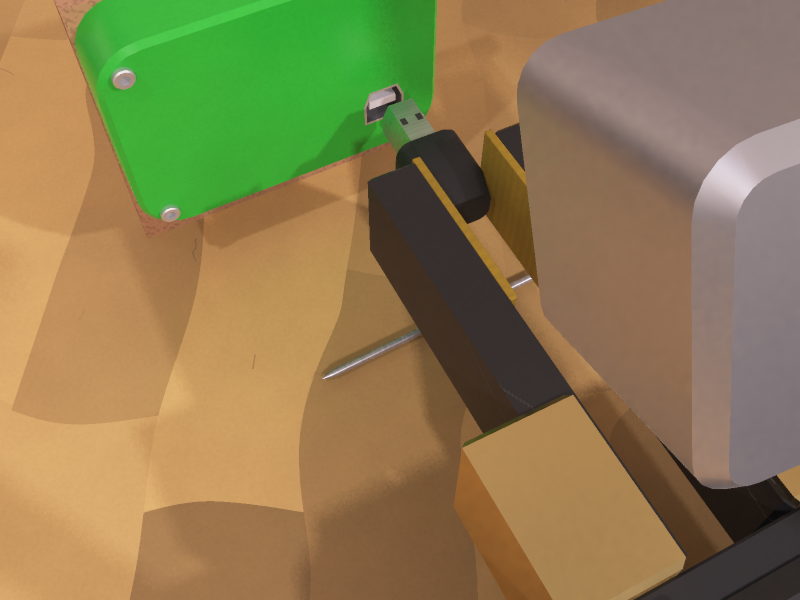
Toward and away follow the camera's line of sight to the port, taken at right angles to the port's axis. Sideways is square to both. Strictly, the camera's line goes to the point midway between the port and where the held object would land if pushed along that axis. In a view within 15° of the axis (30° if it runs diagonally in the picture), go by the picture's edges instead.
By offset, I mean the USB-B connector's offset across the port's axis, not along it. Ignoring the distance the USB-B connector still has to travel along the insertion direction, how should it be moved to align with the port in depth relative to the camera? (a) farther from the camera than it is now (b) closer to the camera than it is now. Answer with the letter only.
a

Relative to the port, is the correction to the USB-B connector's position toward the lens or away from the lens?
Away from the lens
